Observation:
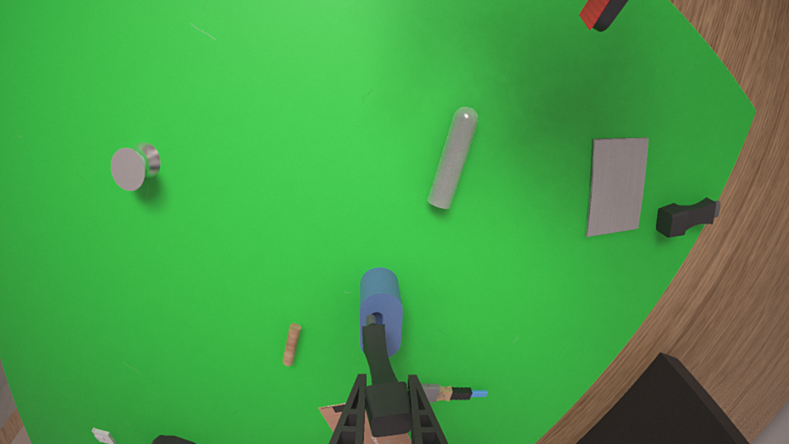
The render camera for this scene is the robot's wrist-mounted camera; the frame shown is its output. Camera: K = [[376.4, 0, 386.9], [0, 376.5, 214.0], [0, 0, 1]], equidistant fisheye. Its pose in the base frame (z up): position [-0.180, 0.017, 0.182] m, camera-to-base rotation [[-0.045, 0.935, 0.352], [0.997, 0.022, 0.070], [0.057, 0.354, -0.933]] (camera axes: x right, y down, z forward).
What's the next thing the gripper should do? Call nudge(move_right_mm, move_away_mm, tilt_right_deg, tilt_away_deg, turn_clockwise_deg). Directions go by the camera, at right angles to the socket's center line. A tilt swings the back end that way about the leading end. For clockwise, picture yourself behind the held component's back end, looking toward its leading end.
nudge(2.9, 2.8, -6, -7, 2)

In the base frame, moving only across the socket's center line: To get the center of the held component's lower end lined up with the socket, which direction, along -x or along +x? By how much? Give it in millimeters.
+x, 2.7 mm

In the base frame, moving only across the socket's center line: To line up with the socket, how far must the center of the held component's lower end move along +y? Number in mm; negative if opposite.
3.1

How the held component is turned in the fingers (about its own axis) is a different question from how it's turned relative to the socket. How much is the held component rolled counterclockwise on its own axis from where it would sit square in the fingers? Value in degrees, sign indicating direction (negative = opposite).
1

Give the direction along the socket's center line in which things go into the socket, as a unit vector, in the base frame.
[0.00, 0.00, -1.00]

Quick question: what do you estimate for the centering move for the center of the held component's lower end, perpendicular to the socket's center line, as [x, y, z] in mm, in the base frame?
[2.7, 3.1, 0.0]

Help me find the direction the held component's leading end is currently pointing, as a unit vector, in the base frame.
[-0.11, -0.11, -0.99]
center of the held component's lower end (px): (370, 323)
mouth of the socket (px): (376, 323)
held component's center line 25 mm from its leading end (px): (378, 360)
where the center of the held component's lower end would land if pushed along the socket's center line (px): (370, 319)
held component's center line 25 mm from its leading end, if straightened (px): (372, 356)
